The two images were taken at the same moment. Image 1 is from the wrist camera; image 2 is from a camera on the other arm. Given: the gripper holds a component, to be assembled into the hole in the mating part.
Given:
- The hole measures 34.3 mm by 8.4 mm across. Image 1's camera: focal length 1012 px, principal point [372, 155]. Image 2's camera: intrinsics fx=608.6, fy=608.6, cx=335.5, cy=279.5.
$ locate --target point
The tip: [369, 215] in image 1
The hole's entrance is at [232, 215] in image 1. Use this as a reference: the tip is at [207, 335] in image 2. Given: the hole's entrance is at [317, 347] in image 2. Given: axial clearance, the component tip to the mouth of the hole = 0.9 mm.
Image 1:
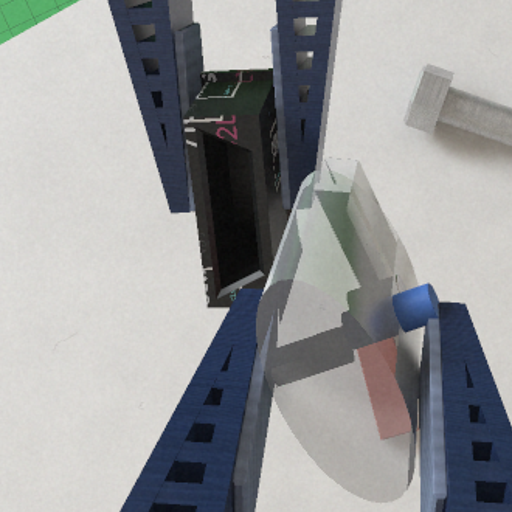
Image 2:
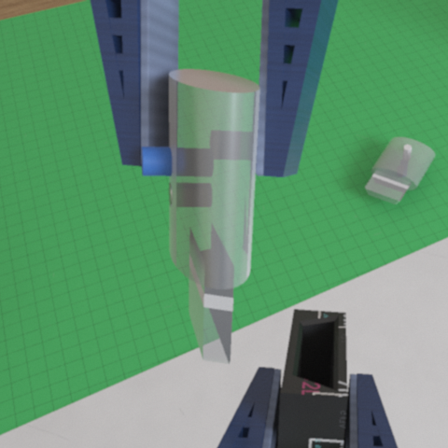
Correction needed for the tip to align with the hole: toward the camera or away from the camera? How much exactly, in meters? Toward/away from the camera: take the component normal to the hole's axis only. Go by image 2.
toward, 0.0034 m
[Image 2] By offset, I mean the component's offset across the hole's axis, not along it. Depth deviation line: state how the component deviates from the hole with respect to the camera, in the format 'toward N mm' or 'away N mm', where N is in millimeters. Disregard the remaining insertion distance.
away 3.4 mm
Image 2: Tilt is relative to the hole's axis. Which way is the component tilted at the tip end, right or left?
Left
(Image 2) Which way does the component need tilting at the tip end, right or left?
Right
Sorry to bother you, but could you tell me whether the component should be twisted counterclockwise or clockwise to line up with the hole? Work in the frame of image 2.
Clockwise
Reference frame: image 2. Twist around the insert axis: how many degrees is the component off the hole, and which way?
20°, counterclockwise
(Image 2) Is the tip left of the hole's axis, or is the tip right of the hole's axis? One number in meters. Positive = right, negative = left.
-0.0271
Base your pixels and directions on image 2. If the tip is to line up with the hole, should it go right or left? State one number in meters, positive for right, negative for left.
+0.0271
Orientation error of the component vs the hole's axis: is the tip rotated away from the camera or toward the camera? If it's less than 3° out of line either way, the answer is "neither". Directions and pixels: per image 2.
neither
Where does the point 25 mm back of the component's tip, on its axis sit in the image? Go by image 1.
[358, 276]
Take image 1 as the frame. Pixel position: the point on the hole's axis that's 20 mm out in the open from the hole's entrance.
[213, 261]
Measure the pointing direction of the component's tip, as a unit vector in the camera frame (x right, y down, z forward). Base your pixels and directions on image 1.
[0.07, -0.36, 0.93]
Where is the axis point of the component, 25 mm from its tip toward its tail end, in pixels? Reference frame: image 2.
[209, 240]
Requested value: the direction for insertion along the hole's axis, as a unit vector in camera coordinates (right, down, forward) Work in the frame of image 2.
[-0.07, 0.92, 0.39]
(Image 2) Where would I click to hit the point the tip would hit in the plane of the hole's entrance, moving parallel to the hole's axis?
[207, 338]
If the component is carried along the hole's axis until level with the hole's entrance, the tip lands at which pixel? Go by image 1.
[369, 213]
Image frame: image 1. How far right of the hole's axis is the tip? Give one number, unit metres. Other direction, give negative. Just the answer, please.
+0.0262
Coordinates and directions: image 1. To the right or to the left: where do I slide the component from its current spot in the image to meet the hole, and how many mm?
To the left, 26.2 mm
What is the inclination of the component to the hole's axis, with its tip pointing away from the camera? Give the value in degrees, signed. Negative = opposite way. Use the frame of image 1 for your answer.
0
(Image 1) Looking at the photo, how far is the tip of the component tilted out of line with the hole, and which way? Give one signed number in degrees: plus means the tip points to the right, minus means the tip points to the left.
2°
